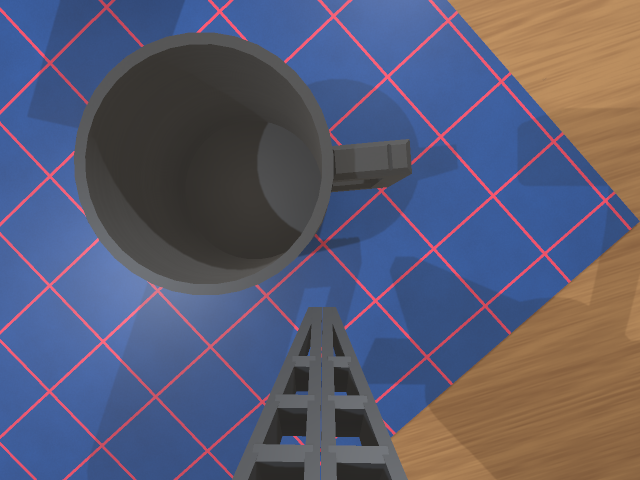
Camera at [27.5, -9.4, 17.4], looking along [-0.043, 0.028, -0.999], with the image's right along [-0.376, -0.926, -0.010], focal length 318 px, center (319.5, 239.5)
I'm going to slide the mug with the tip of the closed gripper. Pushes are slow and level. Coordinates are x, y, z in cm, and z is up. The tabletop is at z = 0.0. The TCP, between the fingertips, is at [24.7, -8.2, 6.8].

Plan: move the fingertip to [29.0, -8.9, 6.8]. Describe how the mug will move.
It slides, and turns counterclockwise by about 15° (seen from above).

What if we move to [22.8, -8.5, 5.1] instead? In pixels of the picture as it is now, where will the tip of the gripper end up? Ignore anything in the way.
[346, 343]

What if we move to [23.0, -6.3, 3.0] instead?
[297, 339]
